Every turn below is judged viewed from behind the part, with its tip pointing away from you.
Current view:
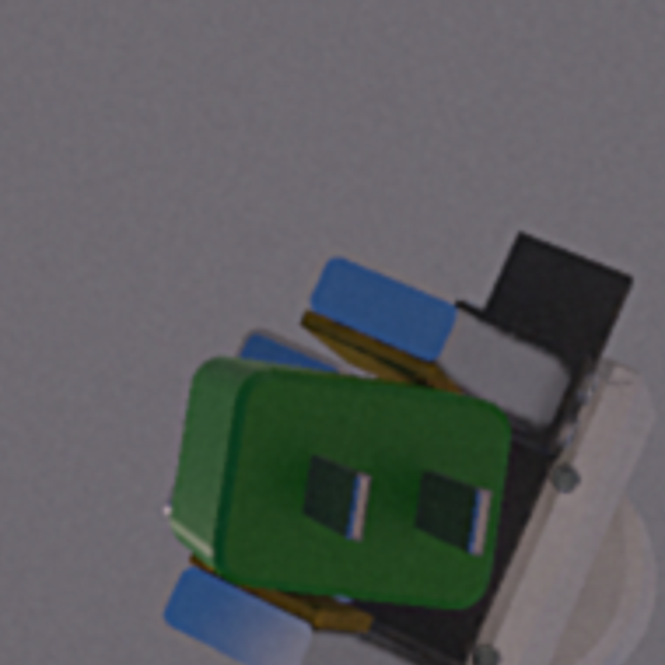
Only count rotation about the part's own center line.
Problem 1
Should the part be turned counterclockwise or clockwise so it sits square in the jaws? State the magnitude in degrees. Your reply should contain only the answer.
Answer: 16.8 deg counterclockwise
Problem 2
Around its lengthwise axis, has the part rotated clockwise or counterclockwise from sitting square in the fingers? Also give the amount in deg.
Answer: 16.8 deg clockwise
